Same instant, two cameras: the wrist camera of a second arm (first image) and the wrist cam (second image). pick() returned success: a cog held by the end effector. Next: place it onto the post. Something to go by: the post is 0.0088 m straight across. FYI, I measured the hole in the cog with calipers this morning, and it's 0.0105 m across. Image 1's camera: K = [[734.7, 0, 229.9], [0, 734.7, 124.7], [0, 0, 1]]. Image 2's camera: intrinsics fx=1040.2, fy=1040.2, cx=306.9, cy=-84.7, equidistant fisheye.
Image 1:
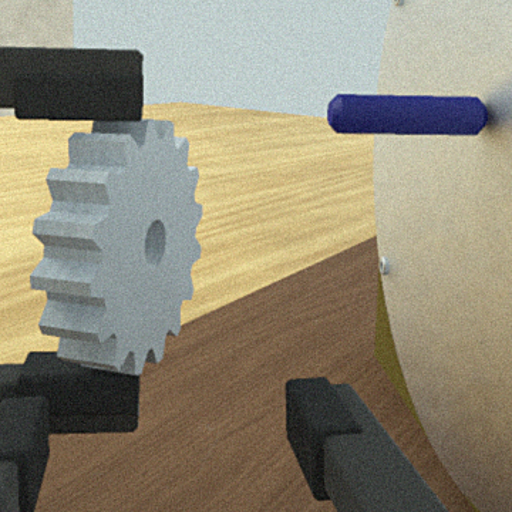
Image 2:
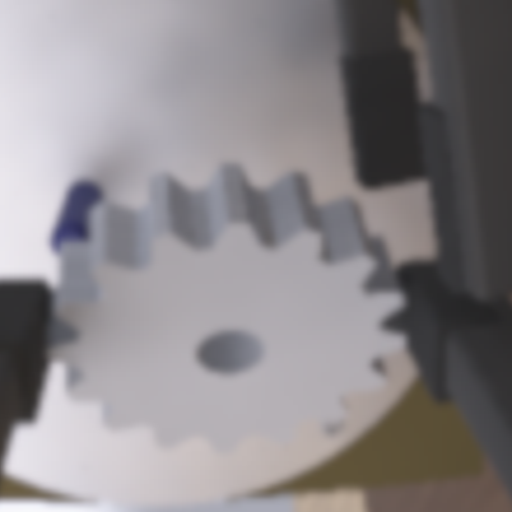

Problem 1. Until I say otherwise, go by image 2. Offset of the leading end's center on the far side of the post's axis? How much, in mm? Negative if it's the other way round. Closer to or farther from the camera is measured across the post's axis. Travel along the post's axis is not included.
-8.3
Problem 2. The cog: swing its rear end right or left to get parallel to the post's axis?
left
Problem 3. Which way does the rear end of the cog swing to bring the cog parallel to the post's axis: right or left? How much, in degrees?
left, 5.4 degrees
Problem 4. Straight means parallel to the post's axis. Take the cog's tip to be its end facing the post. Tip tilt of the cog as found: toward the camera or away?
As found, the tip is tilted 24.6° toward the camera.
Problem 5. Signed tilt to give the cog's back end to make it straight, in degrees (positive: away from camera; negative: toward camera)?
-24.6°
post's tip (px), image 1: (329, 113)
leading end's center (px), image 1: (155, 243)
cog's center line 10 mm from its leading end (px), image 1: (114, 239)
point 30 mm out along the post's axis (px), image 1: (193, 111)
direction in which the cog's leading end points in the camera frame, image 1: [0.94, 0.04, -0.34]
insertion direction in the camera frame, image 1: [1.00, 0.01, 0.09]
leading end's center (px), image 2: (222, 292)
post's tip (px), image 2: (70, 244)
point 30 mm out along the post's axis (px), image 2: (53, 301)
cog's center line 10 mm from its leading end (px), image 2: (228, 338)
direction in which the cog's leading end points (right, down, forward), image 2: [-0.15, -0.44, 0.89]
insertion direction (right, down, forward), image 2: [-0.12, -0.01, 0.99]
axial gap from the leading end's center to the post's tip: 37.6 mm
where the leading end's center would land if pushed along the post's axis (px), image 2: (214, 221)
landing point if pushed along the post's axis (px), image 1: (328, 243)
